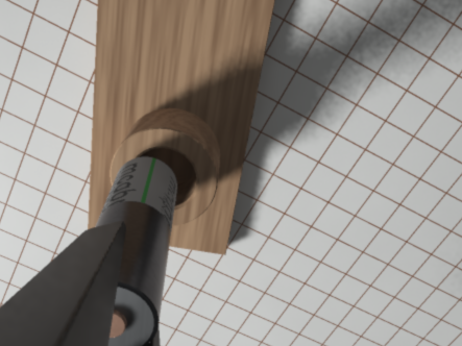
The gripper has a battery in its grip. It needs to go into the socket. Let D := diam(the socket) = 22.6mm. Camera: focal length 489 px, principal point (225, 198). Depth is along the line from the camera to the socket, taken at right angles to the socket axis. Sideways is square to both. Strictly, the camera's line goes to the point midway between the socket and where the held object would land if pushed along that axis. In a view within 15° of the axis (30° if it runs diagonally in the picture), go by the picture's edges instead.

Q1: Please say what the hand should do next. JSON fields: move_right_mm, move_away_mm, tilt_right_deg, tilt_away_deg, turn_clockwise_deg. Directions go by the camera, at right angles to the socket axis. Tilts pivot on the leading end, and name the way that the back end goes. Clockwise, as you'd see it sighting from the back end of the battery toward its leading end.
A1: {"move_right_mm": 4.8, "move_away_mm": -3.0, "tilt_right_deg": -3, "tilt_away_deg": 1, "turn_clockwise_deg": 0}
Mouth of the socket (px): (163, 179)
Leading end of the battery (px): (146, 184)
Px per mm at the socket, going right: 2.9
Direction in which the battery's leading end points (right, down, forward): [-0.03, -0.45, 0.89]
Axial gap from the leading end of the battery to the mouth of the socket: 2.5 mm
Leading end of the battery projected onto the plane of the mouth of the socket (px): (147, 181)
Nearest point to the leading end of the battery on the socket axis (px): (162, 182)
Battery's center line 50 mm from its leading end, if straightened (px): (111, 267)
